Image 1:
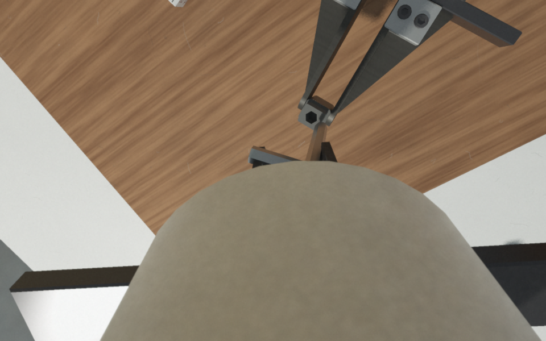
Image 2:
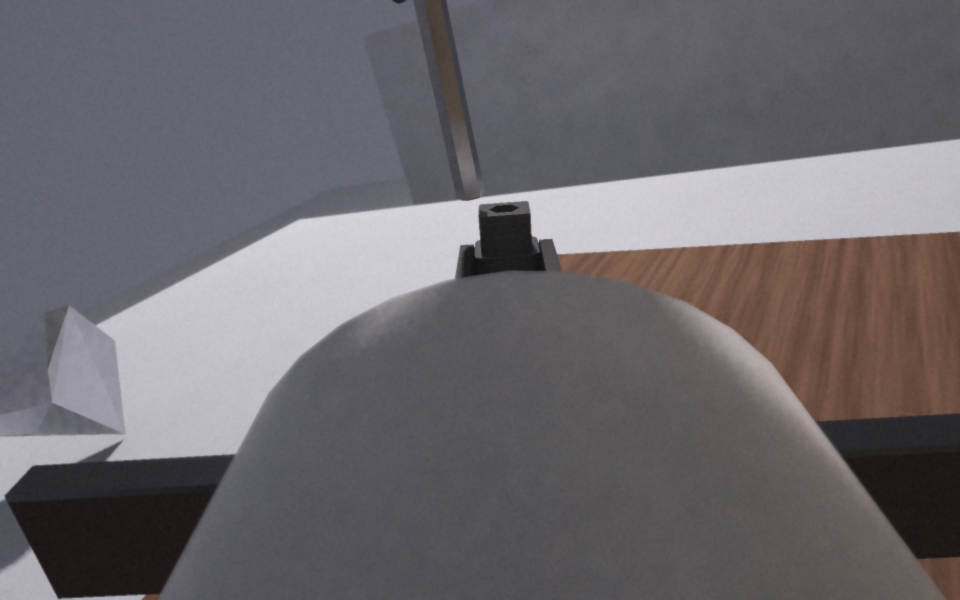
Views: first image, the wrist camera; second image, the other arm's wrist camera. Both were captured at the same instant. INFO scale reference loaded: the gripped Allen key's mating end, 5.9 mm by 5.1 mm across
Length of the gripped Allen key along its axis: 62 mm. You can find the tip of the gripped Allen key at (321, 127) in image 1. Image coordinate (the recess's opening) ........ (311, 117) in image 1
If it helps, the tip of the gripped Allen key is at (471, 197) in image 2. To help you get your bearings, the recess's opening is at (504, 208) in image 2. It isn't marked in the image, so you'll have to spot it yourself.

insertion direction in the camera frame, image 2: [0.08, 0.91, 0.40]
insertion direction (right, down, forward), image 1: [0.27, -0.29, 0.92]
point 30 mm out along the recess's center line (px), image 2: (493, 50)
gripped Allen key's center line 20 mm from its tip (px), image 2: (450, 96)
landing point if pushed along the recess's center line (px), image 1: (322, 126)
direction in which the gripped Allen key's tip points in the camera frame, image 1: [0.17, -0.36, 0.92]
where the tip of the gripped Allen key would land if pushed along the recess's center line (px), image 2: (472, 209)
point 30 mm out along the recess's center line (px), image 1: (297, 129)

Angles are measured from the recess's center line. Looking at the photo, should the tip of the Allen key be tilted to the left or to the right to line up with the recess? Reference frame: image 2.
To the left.

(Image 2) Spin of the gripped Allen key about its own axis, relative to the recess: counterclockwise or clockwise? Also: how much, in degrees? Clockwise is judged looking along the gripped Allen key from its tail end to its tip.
12° counterclockwise
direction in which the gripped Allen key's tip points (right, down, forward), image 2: [0.20, 0.90, 0.38]
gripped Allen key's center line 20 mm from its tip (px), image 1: (318, 139)

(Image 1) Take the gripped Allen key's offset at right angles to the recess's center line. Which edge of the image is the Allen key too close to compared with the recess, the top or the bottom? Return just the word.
bottom

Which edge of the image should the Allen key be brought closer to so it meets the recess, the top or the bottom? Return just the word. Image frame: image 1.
top

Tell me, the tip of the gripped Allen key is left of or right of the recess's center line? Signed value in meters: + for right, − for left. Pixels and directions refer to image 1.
0.0053

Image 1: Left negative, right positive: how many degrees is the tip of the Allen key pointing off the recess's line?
-6°

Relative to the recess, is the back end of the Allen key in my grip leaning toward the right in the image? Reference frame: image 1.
Yes
